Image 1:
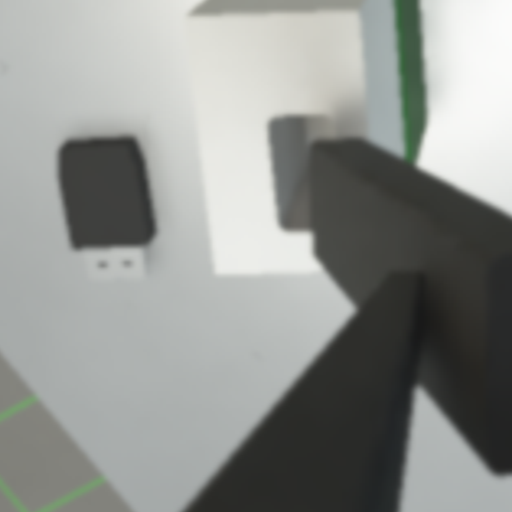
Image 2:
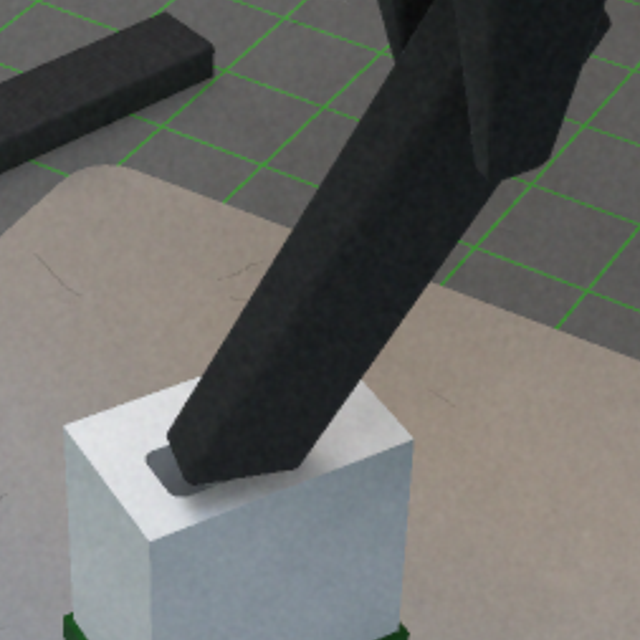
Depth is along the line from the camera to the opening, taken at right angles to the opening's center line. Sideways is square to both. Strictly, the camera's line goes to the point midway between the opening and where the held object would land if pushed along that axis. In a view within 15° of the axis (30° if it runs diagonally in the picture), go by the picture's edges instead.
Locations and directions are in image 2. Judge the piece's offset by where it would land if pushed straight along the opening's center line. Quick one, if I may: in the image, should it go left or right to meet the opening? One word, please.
left
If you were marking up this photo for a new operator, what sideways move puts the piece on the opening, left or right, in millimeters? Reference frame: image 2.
Left, 2.1 mm
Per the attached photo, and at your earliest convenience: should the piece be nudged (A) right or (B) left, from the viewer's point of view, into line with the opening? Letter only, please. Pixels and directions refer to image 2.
B
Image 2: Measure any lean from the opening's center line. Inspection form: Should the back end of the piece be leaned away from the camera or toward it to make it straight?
The back end should be leaned 12° away from the camera.
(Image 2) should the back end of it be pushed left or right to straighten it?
left
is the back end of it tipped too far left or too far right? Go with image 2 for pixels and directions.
right
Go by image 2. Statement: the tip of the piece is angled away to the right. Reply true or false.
false
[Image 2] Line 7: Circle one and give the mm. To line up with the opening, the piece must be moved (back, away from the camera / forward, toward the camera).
Back, away from the camera, 6.9 mm
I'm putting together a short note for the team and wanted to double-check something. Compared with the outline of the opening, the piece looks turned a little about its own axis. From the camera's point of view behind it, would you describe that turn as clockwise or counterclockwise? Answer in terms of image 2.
Clockwise
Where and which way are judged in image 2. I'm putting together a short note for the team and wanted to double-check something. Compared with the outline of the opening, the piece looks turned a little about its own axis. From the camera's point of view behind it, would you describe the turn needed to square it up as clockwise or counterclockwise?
Counterclockwise
